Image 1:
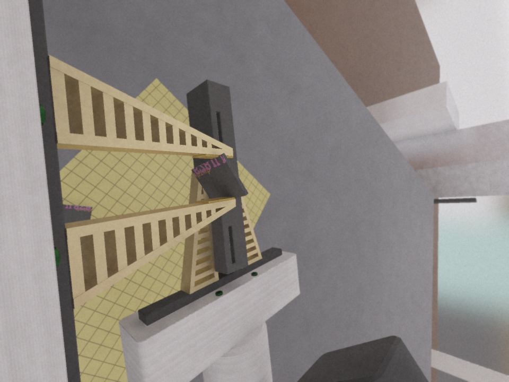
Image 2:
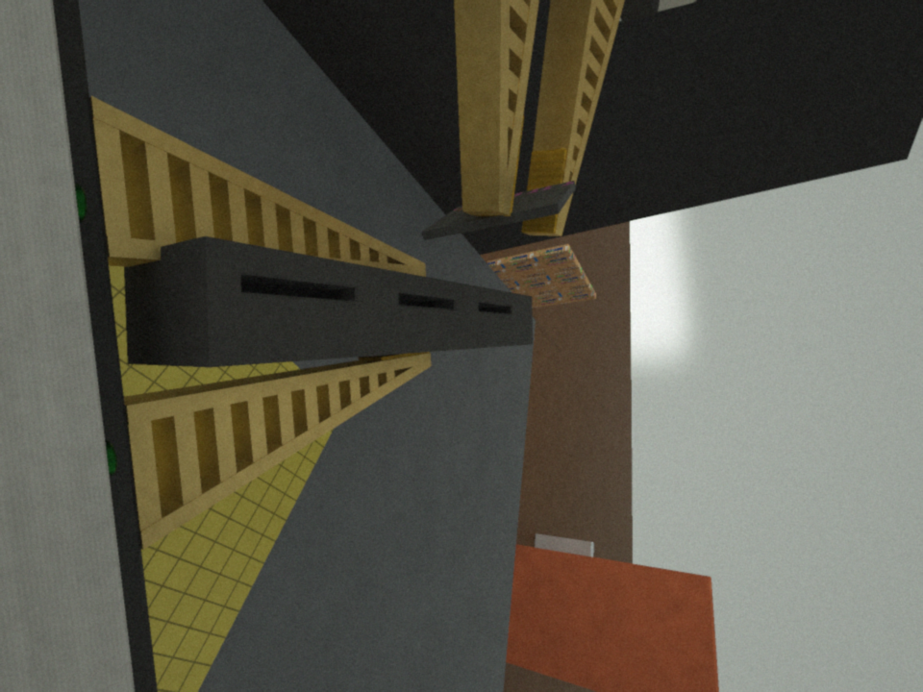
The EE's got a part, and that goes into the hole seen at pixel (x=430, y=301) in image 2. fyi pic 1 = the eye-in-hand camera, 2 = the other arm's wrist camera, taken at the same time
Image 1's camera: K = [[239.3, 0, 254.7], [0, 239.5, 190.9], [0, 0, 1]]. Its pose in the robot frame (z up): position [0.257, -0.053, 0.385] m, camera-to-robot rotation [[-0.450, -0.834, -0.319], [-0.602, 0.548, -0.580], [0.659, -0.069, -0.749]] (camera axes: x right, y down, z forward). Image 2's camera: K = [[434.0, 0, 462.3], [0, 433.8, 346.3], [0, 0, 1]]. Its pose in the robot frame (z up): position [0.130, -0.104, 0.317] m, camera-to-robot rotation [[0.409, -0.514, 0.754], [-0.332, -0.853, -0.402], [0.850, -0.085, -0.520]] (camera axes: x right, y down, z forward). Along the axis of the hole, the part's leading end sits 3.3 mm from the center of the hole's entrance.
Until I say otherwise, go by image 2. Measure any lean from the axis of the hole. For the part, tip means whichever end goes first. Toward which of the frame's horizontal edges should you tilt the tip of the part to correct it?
Toward the top edge
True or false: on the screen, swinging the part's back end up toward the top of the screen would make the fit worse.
True
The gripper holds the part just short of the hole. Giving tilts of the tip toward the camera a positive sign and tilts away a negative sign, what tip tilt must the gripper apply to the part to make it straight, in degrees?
-6°
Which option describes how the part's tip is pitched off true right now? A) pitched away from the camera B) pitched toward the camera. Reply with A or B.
B
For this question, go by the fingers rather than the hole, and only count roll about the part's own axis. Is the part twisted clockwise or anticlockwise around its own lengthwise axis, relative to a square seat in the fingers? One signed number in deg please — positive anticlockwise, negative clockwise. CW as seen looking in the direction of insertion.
28
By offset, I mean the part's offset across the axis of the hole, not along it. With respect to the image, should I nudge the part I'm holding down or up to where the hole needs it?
down
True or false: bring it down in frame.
True
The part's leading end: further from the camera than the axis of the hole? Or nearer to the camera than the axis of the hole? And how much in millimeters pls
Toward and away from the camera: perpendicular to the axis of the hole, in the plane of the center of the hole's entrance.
5.1 mm further
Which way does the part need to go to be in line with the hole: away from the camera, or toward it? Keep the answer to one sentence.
It needs to go toward the camera.
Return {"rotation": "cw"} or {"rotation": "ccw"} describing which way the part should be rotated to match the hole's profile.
{"rotation": "cw"}
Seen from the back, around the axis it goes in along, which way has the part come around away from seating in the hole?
Counterclockwise
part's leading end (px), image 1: [203, 186]
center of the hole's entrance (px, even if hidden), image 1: [226, 186]
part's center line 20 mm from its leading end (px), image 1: [222, 179]
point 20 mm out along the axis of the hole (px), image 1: [246, 183]
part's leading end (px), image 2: [441, 222]
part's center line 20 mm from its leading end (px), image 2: [516, 206]
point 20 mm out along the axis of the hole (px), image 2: [500, 297]
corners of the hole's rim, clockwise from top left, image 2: [399, 292], [455, 299], [455, 309], [400, 304]
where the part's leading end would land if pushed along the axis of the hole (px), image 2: [431, 224]
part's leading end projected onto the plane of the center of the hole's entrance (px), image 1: [200, 186]
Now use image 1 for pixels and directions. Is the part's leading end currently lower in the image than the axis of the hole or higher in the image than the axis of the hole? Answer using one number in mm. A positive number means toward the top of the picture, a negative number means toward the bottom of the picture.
2.7
